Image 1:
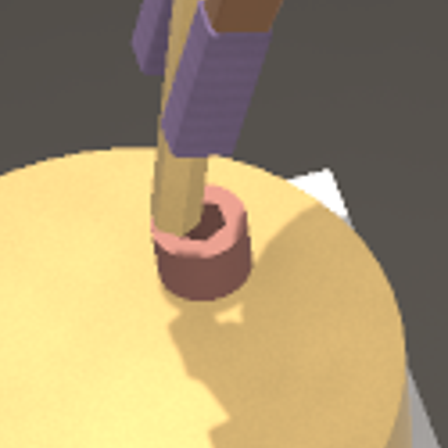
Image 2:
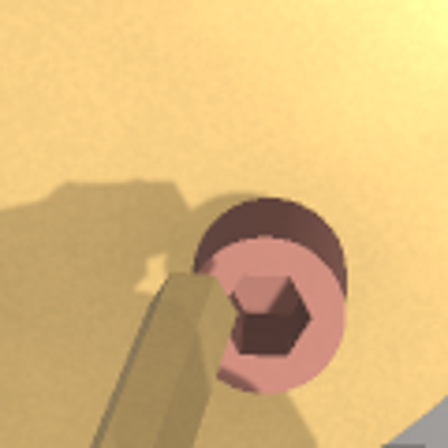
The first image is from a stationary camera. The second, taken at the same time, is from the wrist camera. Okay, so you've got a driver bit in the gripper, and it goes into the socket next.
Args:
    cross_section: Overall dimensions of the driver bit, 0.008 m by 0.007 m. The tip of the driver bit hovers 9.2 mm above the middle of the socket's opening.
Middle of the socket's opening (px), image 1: [198, 220]
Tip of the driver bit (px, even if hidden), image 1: [174, 218]
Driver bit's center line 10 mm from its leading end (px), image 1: [179, 178]
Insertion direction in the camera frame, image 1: [0.07, 0.72, 0.69]
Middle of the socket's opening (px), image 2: [265, 316]
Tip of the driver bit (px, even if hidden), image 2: [194, 306]
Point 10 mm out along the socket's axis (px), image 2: [259, 362]
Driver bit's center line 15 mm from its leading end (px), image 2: [157, 404]
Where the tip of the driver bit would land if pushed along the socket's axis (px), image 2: [202, 266]
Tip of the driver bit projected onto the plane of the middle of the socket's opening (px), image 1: [180, 256]

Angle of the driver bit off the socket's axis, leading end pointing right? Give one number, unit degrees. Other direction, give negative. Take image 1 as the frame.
-10

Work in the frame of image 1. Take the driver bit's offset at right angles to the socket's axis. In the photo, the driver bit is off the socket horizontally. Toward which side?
The left side

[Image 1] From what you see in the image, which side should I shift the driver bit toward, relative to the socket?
The right

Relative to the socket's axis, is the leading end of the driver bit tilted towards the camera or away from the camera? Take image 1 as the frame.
Away

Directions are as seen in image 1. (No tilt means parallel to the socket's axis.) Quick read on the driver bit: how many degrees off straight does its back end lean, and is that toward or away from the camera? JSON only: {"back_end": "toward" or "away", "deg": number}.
{"back_end": "toward", "deg": 5}

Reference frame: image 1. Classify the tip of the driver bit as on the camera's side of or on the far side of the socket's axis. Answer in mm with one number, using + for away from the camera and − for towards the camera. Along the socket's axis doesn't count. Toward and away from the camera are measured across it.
-7

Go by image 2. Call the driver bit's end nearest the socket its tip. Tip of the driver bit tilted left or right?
Right
